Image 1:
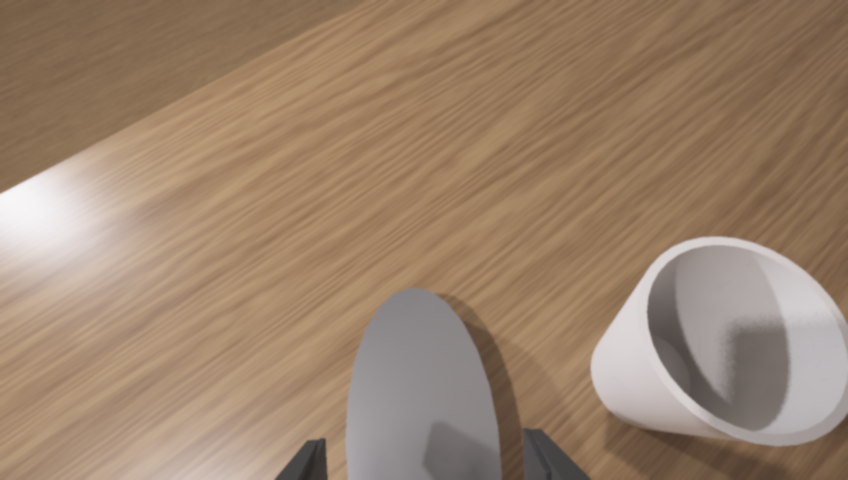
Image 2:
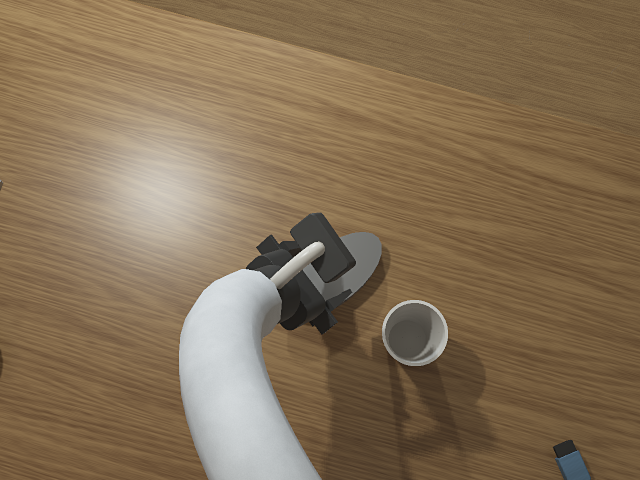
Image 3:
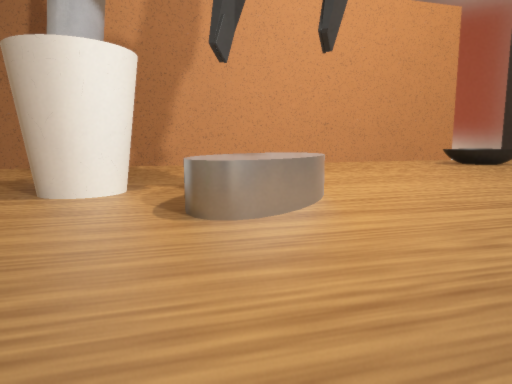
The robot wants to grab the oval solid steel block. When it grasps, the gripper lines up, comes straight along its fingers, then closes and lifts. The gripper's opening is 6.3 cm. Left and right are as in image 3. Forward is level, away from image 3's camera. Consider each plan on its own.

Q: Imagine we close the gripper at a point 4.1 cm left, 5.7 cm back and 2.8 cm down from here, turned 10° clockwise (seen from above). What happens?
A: The fingers miss it, and close on air.

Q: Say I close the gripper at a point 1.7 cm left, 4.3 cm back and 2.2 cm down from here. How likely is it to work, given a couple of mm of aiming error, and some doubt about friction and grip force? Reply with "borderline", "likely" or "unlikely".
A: unlikely

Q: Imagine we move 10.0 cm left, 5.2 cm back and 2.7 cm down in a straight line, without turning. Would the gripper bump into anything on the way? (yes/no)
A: yes

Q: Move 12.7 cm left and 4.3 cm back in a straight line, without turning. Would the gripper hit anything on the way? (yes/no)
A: yes

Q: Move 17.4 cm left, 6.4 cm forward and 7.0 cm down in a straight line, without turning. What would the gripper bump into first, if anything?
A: The cup
